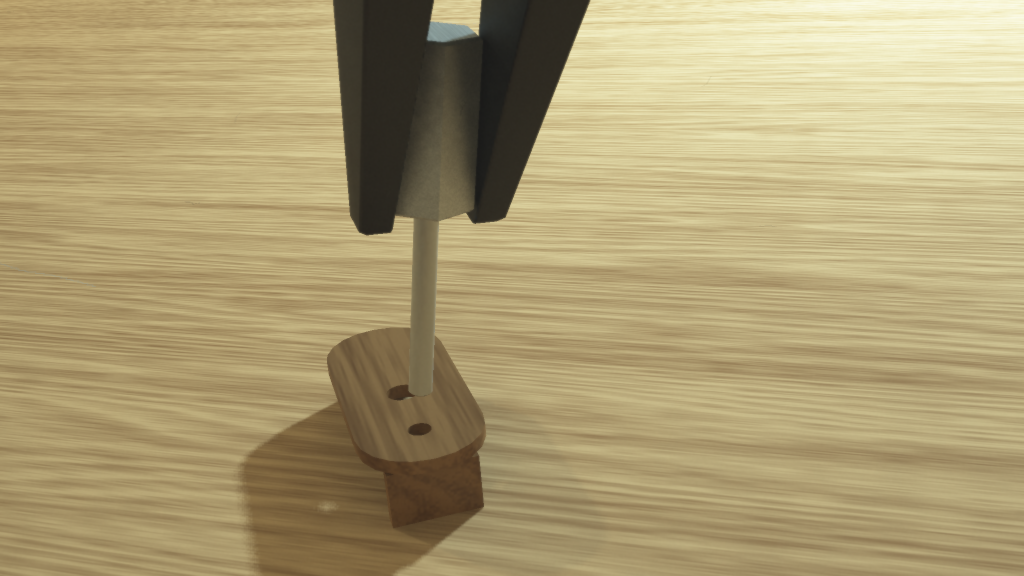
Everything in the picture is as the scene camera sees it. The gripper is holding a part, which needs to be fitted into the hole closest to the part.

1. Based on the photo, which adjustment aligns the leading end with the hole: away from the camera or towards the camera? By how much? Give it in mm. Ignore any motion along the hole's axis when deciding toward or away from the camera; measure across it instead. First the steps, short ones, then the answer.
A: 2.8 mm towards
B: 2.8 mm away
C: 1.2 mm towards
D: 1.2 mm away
Leading end at (420, 391), hole at (419, 429)
Gap along the axis ≈ 8.9 mm
Pushed straight in, it lands at (425, 436)
Its miss has a component of 8.1 px towards the camera
Scale that way ≈ 2.91 px/mm
Offset = 8.1 / 2.91 = 2.8 mm
Answer: B
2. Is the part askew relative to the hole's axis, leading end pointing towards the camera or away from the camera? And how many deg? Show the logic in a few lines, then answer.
If it were straight, the part would be seen about 62° from end-on
It's seen about 60° from end-on
Its tail end leans 62 - 60 = 2° towards the camera, so its leading end points away from the camera
Answer: 2° away
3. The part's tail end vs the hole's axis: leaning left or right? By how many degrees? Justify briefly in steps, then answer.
Leading end at (420, 391)
50 mm back along its center line: (430, 107)
If it were straight, that would be at (386, 105)
The difference has a component of 42.7 px right
At about 6.56 px/mm, that's 42.7 / 6.56 = 6.5 mm
Its tail end leans asin(6.5 / 50) = 7° that way, so its leading end points left
Answer: 7° right
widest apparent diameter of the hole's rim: 24 px
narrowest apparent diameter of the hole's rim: 12 px
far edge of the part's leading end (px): (419, 385)
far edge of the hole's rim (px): (418, 423)
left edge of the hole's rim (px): (407, 430)
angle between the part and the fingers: 13°
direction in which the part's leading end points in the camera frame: [-0.06, 0.91, 0.42]
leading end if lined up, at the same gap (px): (414, 384)
